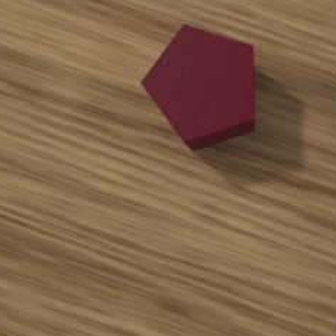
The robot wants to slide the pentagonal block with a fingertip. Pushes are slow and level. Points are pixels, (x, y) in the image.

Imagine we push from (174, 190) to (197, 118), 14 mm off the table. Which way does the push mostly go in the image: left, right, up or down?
up

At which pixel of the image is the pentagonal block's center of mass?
(206, 91)

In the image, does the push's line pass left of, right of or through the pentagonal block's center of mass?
Through it

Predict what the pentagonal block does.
It slides along with almost no turn.
